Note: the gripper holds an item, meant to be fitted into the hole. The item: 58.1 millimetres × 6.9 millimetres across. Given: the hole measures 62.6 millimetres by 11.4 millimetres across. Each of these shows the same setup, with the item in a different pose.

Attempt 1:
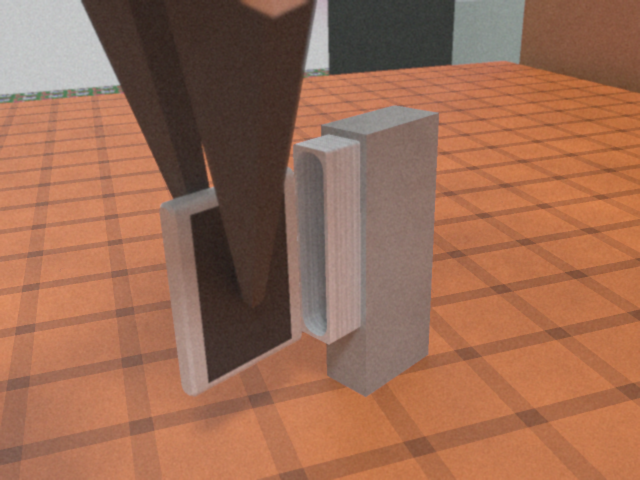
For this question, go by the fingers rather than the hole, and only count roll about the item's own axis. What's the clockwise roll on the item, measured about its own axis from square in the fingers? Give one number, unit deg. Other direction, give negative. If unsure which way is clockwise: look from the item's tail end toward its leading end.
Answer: -15

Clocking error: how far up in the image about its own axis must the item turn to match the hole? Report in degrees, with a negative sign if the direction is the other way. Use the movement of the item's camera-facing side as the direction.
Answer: 0

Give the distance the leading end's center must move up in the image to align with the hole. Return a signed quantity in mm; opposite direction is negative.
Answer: -0.2

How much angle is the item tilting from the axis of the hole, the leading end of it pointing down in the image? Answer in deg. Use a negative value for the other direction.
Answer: 0
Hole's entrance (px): (312, 248)

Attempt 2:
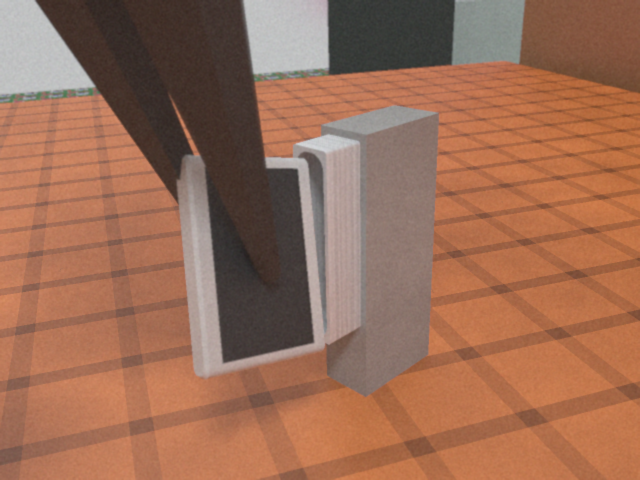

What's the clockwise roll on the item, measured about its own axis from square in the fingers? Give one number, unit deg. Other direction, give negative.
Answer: -20

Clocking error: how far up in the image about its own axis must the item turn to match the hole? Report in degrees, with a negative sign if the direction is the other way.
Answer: -20

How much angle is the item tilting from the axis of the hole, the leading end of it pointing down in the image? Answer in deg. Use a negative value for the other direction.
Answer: 13
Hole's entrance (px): (312, 248)

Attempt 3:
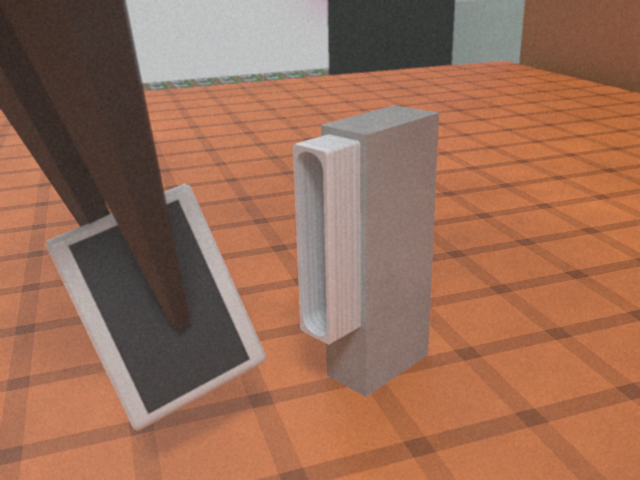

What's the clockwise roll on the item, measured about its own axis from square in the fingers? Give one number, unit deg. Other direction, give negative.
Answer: -29

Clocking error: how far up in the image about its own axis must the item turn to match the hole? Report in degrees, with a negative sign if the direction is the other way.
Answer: -25

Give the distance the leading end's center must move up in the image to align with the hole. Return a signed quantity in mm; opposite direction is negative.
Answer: -3.2

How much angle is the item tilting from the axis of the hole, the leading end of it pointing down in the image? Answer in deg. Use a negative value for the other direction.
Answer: -3
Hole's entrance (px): (312, 248)

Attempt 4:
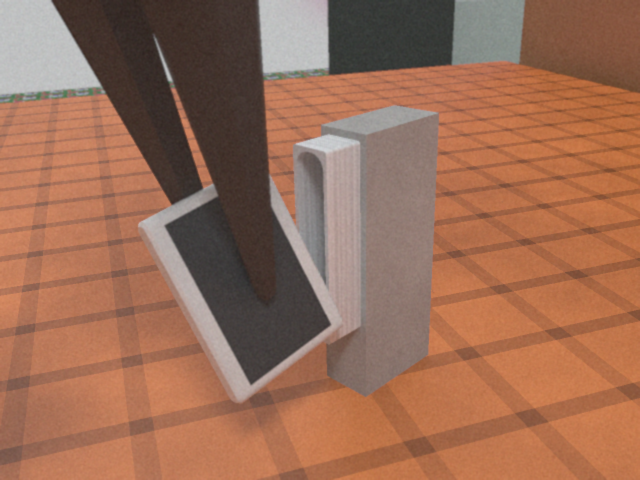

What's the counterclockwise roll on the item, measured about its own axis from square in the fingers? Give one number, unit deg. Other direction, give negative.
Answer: 25

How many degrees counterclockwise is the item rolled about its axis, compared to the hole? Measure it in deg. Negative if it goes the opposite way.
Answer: 25

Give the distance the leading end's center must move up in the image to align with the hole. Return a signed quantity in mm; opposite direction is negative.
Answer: -2.4

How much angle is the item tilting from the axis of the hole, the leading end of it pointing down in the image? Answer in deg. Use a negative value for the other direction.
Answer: -9
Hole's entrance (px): (312, 248)

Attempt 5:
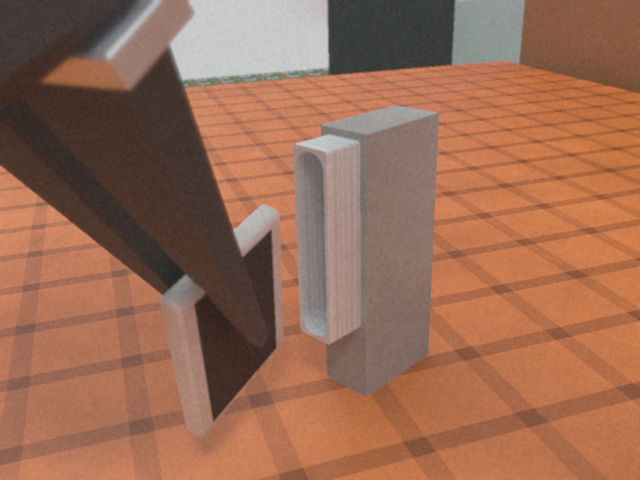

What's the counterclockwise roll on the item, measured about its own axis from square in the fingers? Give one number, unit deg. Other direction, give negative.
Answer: -14

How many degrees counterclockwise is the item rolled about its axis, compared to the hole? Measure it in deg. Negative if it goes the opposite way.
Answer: -14

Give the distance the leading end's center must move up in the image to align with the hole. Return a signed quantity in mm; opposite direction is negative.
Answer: 3.8

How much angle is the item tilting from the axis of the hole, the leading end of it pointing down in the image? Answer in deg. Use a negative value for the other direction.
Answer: -19
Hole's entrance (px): (312, 248)

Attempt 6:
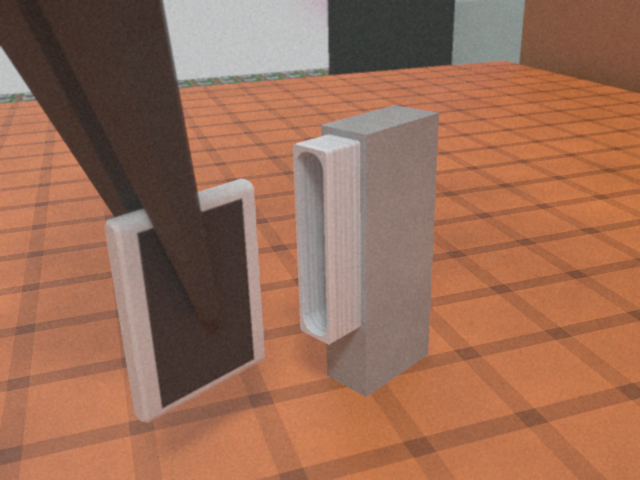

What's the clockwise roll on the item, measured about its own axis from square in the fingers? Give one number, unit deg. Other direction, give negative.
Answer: 0

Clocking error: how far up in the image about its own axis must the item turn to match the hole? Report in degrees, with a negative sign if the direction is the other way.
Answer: 0

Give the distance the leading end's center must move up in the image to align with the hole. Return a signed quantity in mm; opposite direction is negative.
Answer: 0.0

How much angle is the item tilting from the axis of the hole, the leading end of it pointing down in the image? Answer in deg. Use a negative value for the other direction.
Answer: 0
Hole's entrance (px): (312, 248)

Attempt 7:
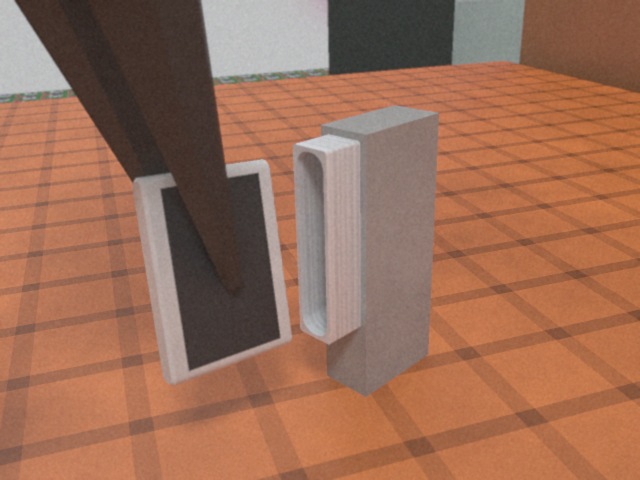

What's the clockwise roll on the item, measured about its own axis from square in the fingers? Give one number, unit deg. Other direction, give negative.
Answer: -14

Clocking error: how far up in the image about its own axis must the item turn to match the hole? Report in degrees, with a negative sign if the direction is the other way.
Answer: -14

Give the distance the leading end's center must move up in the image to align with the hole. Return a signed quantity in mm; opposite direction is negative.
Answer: -3.1

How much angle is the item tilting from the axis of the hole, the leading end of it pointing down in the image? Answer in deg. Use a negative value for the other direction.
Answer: 7
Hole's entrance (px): (312, 248)

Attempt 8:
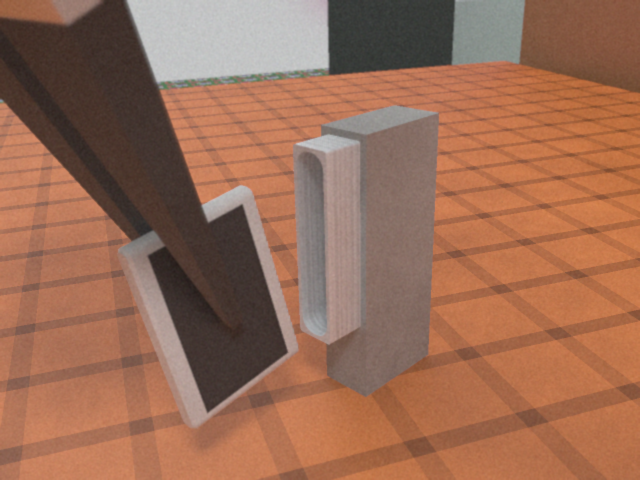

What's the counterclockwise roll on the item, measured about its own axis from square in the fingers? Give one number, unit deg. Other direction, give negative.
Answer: 8

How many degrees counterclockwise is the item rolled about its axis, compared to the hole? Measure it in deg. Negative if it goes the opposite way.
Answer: 8

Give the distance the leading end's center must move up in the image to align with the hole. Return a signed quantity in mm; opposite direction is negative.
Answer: 1.7

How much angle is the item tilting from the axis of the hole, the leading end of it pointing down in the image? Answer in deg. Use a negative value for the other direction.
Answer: -8
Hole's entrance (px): (312, 248)
